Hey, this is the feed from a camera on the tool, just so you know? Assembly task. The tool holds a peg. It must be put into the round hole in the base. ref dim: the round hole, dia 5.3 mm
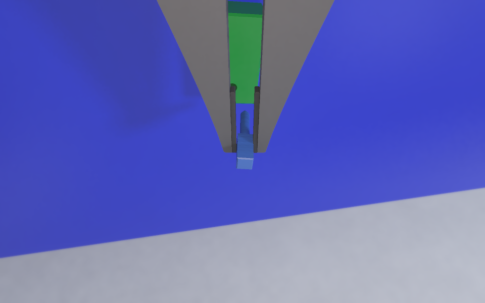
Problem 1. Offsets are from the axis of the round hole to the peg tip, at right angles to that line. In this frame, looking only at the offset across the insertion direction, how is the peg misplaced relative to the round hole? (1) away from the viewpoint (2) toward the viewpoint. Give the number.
1

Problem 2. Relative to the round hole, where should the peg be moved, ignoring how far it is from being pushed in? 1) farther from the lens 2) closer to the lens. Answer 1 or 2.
2

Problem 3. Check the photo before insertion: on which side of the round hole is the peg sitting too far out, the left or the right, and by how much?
The right, 5 mm

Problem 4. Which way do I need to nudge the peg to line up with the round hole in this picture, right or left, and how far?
Left, 5 mm

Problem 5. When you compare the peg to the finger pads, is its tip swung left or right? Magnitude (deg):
0°

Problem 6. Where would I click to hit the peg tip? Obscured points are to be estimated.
(244, 111)

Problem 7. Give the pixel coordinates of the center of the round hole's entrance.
(232, 87)

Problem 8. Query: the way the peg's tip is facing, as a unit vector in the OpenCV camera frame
[0.01, -0.71, 0.71]

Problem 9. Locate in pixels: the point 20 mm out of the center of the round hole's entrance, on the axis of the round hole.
(234, 108)

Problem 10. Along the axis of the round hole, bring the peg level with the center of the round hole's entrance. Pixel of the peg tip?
(243, 104)

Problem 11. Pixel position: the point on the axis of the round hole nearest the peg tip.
(233, 94)
